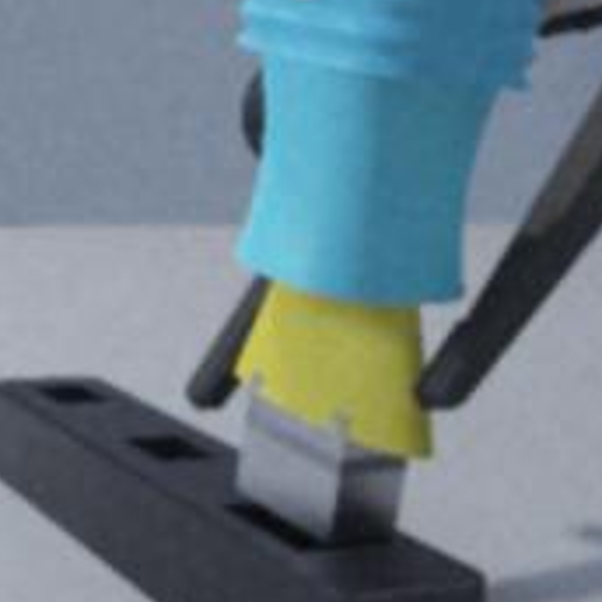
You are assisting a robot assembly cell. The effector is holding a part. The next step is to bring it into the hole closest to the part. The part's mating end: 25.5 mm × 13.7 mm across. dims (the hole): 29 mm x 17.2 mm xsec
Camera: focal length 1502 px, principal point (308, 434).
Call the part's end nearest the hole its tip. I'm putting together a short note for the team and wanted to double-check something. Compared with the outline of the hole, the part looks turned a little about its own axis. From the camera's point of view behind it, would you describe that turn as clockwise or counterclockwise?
Counterclockwise
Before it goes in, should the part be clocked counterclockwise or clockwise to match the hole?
clockwise
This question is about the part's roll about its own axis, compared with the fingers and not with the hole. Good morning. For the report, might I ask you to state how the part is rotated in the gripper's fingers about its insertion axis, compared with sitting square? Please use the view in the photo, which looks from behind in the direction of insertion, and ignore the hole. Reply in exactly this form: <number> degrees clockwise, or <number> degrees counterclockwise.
8.8 degrees clockwise
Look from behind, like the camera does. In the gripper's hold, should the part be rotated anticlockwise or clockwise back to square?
It should be rotated anticlockwise by 8.8 degrees.
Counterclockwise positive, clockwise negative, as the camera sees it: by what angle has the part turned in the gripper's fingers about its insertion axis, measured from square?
-8.8°
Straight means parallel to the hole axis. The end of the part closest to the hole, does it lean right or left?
It leans left.
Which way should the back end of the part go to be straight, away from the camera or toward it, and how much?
Away from the camera, 4.8 degrees.
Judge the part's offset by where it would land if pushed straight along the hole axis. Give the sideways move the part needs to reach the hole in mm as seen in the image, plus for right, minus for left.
-1 mm
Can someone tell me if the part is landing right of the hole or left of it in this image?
It's landing right of it.
